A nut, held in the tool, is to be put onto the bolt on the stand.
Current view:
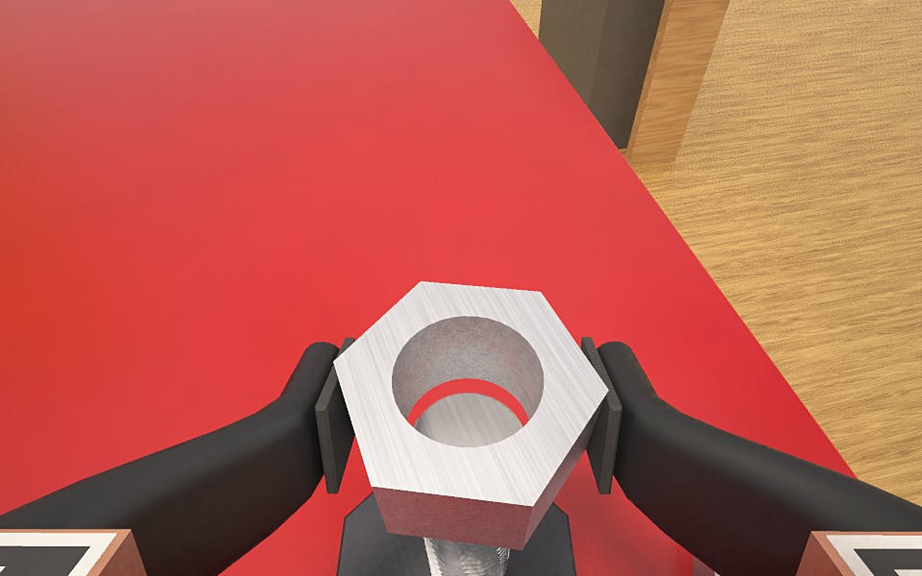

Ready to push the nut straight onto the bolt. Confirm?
Yes. It's lined up and straight, so push it straight on.
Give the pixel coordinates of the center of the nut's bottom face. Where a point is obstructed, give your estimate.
[467, 433]
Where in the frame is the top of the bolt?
[468, 442]
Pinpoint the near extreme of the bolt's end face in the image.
[468, 499]
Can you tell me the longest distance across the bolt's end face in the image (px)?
112 px
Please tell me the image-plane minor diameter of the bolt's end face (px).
106 px
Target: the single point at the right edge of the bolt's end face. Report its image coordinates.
[524, 442]
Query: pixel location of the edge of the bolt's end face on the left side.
[412, 442]
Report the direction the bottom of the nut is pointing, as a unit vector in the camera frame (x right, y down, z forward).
[0.01, 0.67, 0.74]
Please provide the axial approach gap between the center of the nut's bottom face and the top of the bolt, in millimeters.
3.5 mm
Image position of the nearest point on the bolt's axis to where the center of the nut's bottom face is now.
[468, 434]
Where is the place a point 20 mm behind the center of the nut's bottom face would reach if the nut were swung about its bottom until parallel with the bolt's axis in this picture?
[467, 376]
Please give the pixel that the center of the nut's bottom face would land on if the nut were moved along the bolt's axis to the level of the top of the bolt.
[467, 442]
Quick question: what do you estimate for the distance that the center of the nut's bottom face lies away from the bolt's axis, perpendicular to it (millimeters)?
0.2 mm
